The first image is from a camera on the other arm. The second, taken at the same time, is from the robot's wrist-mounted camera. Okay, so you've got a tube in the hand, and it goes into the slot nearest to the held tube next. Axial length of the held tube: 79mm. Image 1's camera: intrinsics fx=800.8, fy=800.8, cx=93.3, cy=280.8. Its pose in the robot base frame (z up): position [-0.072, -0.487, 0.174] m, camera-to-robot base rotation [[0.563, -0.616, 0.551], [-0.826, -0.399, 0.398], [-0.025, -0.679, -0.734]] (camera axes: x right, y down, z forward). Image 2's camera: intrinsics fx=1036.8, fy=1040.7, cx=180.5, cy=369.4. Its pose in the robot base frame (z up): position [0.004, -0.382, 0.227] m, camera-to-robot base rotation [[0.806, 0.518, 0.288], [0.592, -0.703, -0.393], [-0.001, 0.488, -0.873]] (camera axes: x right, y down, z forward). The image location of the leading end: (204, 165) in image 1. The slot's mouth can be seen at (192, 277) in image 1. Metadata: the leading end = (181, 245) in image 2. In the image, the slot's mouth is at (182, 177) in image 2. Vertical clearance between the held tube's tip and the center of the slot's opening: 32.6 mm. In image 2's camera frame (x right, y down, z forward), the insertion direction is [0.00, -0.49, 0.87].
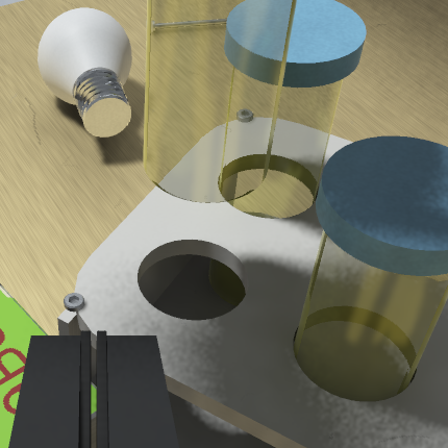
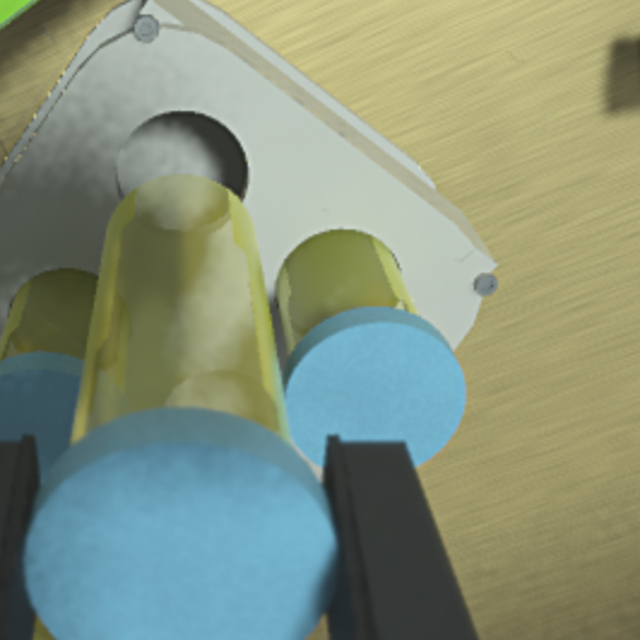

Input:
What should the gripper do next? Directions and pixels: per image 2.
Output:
It's lined up and straight, so guide it straight in.
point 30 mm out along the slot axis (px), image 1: (202, 175)
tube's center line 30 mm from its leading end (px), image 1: (218, 26)
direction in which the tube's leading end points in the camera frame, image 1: [0.03, 0.68, 0.73]
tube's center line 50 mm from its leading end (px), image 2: (181, 408)
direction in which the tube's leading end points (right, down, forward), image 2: [0.00, -0.49, 0.87]
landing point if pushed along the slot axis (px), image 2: (181, 178)
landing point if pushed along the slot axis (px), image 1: (193, 278)
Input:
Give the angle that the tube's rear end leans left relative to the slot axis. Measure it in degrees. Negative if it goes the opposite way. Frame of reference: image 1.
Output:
0
